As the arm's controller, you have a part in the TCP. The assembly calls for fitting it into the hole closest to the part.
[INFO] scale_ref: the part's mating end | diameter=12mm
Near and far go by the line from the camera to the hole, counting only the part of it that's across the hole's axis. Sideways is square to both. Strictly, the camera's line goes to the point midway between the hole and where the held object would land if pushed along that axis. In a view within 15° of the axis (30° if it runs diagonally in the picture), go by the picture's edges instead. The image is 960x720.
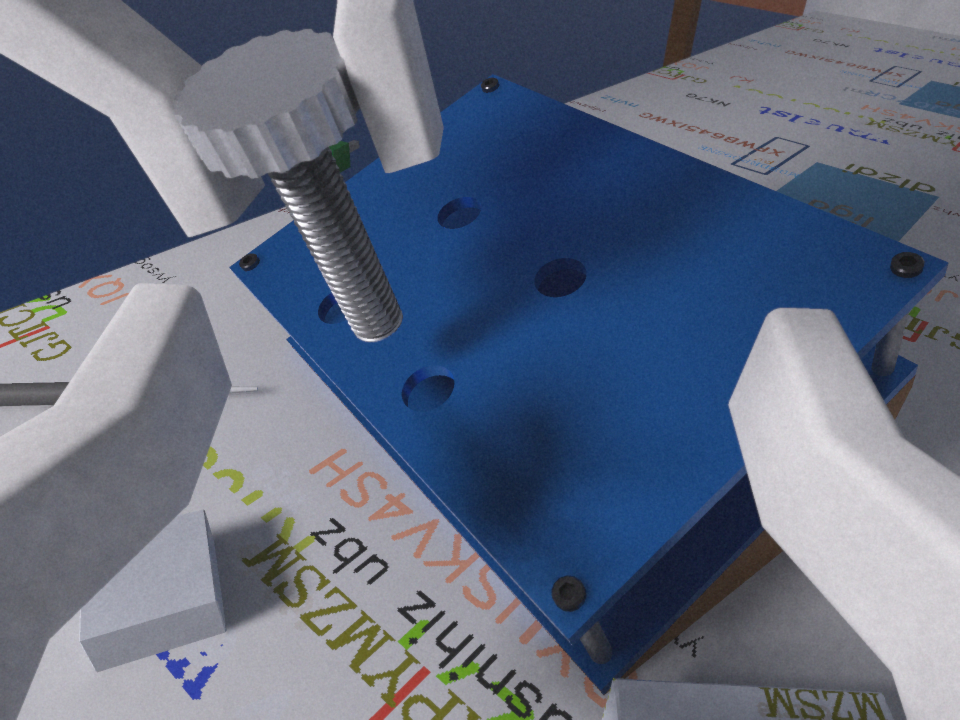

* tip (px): (378,322)
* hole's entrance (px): (427,388)
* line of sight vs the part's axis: 46°
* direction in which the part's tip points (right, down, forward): [0.21, 0.61, 0.76]
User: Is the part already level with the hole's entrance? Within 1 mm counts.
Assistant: no
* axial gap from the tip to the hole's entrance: 18 mm
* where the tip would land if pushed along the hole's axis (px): (408,371)
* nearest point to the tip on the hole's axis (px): (398,339)
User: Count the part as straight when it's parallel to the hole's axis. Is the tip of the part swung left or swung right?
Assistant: It's swung left.
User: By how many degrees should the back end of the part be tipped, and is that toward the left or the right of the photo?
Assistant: 4°, toward the left.
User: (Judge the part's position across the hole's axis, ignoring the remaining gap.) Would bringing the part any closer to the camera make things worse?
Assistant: No
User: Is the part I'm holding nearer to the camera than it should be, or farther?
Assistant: It's farther than it should be.
